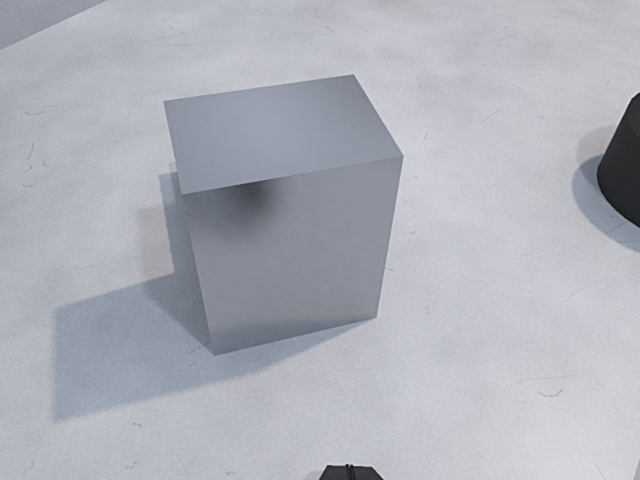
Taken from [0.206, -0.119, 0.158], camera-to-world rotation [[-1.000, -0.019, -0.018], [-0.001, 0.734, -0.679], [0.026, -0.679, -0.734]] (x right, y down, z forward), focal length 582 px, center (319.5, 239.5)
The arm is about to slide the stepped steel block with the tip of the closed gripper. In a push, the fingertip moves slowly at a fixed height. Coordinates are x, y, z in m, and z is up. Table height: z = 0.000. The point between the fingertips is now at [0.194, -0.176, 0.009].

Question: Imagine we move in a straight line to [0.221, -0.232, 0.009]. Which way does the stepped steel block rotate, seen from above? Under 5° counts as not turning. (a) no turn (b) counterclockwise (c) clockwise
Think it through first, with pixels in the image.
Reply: The push goes from [348, 475] to [261, 296].
In the image, it goes mostly up.
The center of mass is at [274, 213]. Projected to the push's height, it's at [276, 255].
The push's line passes left of the center of mass.
Pushing up, left of the center of mass, turns it clockwise.
Answer: c
